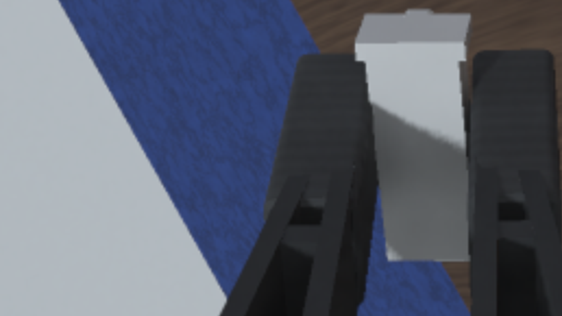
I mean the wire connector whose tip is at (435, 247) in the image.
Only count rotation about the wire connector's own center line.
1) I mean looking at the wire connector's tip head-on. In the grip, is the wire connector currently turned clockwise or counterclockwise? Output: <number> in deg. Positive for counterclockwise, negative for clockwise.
5.9

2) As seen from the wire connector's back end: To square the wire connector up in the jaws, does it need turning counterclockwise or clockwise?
Counterclockwise

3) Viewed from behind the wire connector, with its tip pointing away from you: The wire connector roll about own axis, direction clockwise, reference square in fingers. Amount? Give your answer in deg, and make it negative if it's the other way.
5.9

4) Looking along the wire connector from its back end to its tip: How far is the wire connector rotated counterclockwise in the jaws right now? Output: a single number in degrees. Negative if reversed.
-5.9
